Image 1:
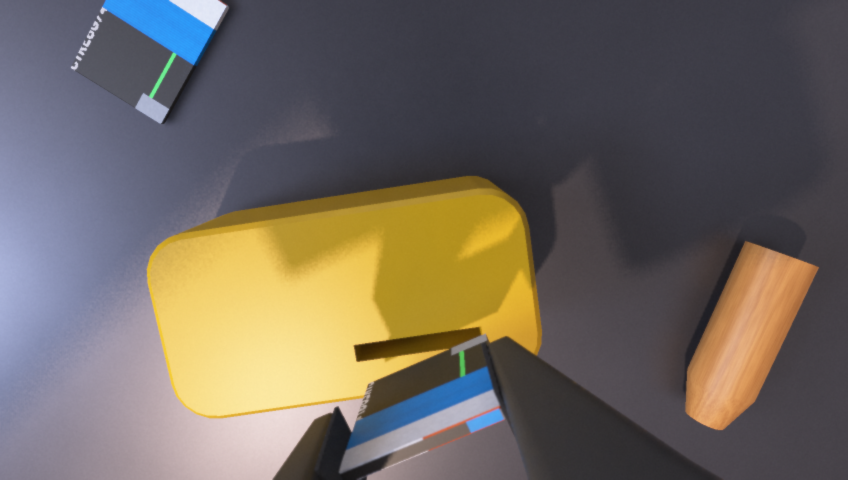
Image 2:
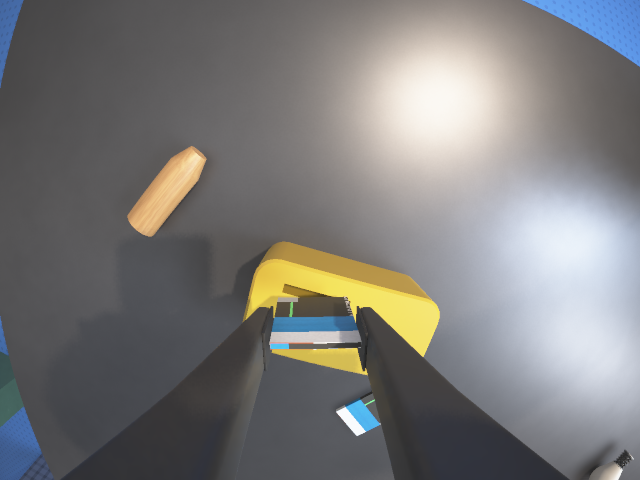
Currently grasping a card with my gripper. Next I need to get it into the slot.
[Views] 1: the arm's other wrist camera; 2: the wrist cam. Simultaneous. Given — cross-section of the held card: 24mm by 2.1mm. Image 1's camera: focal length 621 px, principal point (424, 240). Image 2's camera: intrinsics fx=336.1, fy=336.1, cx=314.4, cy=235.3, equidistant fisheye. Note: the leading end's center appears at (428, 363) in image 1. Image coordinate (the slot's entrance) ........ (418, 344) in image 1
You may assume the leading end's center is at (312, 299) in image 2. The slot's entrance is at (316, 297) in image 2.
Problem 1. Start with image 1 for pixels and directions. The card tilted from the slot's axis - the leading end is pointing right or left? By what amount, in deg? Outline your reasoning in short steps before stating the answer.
Leading end at (428, 363)
30 mm back along its center line: (421, 439)
If it were straight, that would be at (430, 442)
The difference has a component of 8.8 px left
At about 7.22 px/mm, that's 8.8 / 7.22 = 1.2 mm
Its back end leans asin(1.2 / 30) = 2° that way, so its leading end points right
Final answer: 2° right
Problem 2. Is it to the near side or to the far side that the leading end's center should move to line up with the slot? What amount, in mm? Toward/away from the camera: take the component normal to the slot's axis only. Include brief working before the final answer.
Image 1: leading end at (428, 363), slot at (418, 344)
Image 2: leading end at (312, 299), slot at (316, 297)
Let g be the gap along the axis, d the offset away from image 1's camera, and s the offset to the right in image 1
s ≈ 2.0 mm
In image 1 it looks 3.4 mm out along the axis: 0.33 g + 0.94 d - 0.02 s = 3.4
In image 2 it looks 0.9 mm out along the axis: 0.35 g - 0.85 d - 0.4 s = 0.9
Solving: g = 7.4 mm, d = 1.1 mm
Final answer: 1.1 mm to the near side
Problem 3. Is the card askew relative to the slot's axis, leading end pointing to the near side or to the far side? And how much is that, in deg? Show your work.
If it were straight, the card would be seen about 21° from end-on
It's seen about 20° from end-on
Its back end leans 21 - 20 = 1° to the near side, so its leading end points to the far side
Final answer: 1° to the far side
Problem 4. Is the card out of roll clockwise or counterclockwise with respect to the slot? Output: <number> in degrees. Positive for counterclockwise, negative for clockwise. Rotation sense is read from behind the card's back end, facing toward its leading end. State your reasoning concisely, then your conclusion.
Across its leading end, its midline runs from (370, 387) to (488, 338)
Matched to the slot, that would run from (365, 371) to (492, 354)
So it's rolled about 16° counterclockwise
Final answer: 16
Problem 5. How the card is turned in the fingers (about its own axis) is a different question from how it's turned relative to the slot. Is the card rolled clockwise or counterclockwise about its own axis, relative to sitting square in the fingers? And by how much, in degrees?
0°
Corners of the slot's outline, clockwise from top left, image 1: (353, 344), (481, 326), (483, 343), (356, 362)
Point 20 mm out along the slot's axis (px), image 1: (417, 385)
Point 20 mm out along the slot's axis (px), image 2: (316, 318)
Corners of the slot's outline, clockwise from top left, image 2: (284, 283), (350, 301), (347, 309), (282, 292)
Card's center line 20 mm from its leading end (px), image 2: (314, 325)
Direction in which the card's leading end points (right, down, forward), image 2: [-0.03, -0.20, 0.98]
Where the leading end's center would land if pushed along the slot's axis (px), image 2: (312, 292)
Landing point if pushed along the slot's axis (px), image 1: (428, 349)
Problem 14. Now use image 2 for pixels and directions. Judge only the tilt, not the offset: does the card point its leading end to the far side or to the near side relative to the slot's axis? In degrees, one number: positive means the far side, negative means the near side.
-2
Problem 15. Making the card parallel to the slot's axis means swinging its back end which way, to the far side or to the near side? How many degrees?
2° to the near side
